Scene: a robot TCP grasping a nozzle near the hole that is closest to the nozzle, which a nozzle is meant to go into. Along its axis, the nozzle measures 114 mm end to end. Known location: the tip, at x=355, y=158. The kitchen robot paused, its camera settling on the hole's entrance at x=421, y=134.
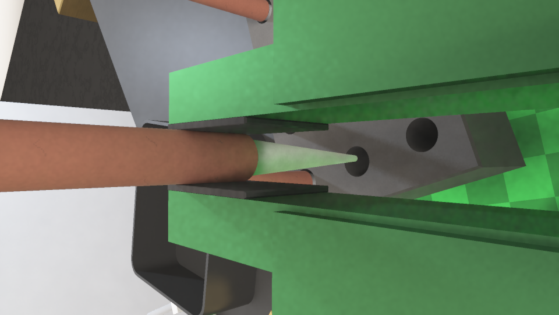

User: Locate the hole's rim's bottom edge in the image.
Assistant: x=420, y=152
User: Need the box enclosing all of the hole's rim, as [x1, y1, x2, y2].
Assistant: [405, 117, 438, 152]
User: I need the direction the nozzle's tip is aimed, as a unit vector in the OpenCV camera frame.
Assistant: [0.70, 0.01, 0.71]
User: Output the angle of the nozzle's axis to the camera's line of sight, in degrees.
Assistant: 35°
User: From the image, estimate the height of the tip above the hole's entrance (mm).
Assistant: 43.7 mm
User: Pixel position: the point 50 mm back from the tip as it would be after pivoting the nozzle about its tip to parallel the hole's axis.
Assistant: x=235, y=158
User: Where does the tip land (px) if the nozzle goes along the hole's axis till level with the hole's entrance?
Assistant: x=419, y=158
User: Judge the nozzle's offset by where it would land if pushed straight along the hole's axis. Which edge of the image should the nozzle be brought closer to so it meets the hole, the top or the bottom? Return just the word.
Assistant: top
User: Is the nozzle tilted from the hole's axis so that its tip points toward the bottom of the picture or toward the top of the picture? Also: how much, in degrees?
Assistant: 0°
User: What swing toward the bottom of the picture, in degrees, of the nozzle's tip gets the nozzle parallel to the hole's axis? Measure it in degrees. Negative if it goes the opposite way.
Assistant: 0
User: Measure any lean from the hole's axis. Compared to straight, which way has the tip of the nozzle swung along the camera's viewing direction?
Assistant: Away from the camera
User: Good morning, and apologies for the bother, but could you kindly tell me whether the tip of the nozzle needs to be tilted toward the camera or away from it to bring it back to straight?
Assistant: Toward
